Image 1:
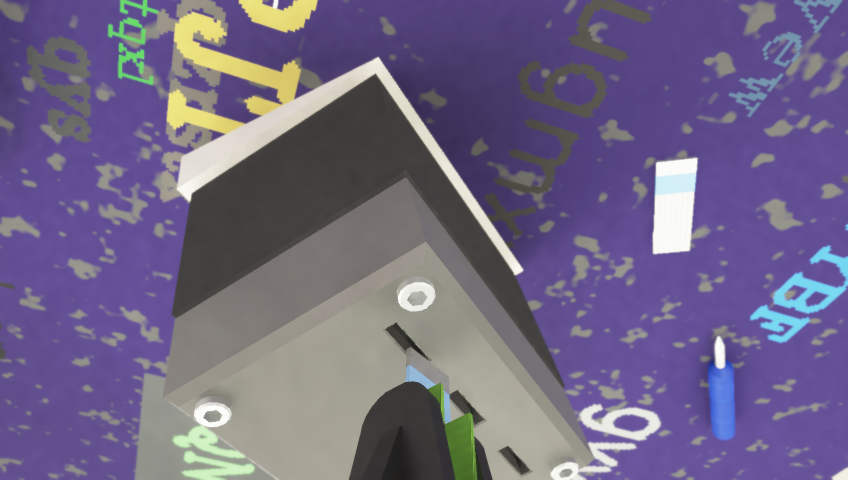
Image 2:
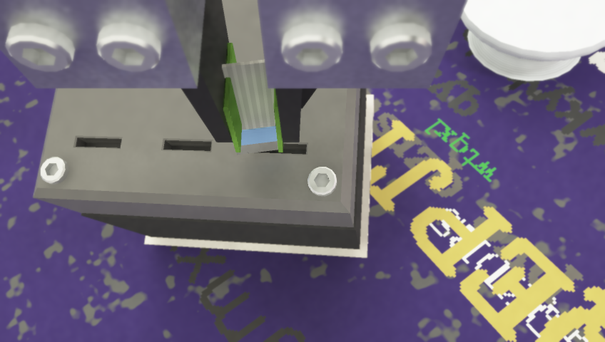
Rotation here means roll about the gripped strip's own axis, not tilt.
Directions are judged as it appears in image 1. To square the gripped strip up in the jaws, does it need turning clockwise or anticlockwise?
Clockwise
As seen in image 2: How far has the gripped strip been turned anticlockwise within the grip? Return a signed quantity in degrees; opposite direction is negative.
8
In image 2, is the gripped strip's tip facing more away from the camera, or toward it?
Away
